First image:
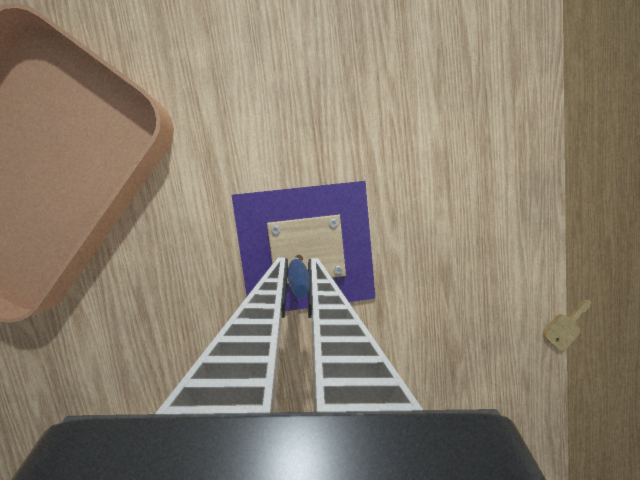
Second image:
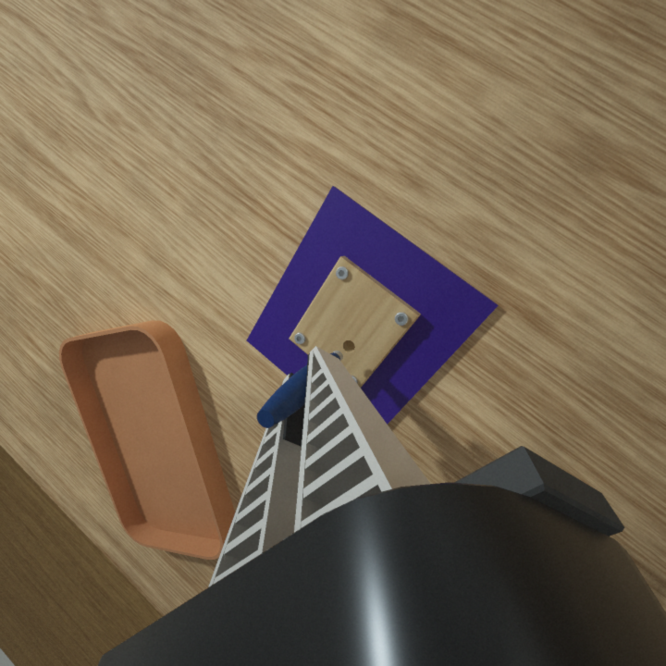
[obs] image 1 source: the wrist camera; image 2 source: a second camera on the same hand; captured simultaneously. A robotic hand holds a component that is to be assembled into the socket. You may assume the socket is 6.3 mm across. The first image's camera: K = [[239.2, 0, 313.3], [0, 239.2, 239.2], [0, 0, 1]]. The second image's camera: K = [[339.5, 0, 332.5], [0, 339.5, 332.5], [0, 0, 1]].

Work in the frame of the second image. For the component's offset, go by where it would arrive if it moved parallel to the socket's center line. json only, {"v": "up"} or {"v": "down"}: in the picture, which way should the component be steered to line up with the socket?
{"v": "up"}
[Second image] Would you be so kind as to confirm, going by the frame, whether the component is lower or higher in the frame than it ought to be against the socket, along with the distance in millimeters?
Lower, 2 mm
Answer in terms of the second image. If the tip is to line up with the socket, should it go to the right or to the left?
right
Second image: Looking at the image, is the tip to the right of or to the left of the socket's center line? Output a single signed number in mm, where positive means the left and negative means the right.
2
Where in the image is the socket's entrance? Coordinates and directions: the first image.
(298, 259)
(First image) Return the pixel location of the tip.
(295, 261)
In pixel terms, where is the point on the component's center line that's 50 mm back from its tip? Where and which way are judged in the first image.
(299, 281)
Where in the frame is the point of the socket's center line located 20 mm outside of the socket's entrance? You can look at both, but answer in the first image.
(299, 264)
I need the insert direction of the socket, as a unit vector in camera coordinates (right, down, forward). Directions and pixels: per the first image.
[-0.09, -0.10, 0.99]
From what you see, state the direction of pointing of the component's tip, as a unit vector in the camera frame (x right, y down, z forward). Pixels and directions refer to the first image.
[-0.11, -0.11, 0.99]
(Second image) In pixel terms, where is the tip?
(337, 355)
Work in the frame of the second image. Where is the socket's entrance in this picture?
(348, 346)
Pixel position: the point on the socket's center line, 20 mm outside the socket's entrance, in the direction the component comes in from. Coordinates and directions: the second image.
(334, 359)
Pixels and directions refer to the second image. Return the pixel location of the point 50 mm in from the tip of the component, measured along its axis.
(287, 399)
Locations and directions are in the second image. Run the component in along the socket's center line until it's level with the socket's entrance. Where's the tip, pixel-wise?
(345, 349)
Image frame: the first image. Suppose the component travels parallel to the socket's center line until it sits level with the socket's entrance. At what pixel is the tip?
(295, 258)
